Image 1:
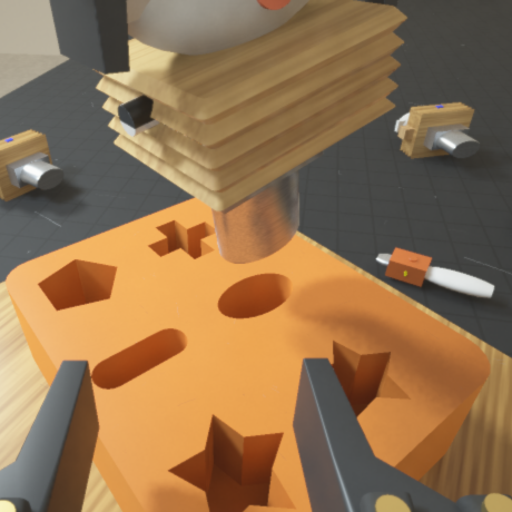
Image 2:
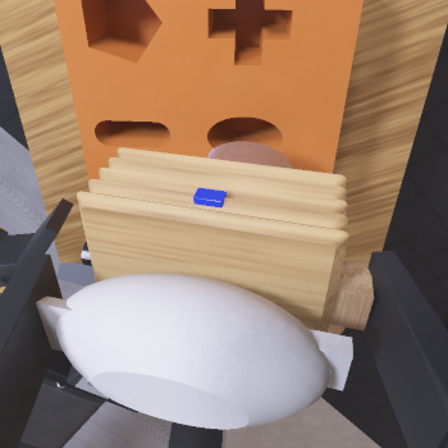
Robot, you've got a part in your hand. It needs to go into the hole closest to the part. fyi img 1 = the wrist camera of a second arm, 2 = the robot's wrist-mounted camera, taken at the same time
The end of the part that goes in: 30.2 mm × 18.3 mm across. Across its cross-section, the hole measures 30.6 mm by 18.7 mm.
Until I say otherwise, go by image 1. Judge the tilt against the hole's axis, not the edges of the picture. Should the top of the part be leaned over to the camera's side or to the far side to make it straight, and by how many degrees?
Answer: To the far side, 7 degrees.
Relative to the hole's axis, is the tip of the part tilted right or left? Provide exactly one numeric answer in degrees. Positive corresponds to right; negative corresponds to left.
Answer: 7
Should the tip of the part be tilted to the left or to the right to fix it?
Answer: The tip should be tilted to the left.
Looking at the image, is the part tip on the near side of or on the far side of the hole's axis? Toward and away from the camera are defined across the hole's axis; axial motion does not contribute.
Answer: Far side
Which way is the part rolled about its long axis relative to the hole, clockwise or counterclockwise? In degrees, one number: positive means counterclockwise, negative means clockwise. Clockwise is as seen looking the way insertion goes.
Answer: 0
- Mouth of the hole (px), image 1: (256, 294)
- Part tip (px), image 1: (260, 237)
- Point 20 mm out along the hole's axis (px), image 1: (258, 247)
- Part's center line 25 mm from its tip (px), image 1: (253, 171)
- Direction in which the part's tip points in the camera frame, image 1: [0.16, 0.71, 0.68]
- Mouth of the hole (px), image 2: (244, 138)
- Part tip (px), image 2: (248, 163)
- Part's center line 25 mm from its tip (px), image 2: (234, 204)
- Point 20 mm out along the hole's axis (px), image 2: (244, 163)
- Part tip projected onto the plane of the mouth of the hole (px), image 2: (249, 135)
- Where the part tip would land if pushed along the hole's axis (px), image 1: (257, 290)
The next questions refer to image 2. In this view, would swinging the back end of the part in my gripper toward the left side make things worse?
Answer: Yes
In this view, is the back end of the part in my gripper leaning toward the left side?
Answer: Yes
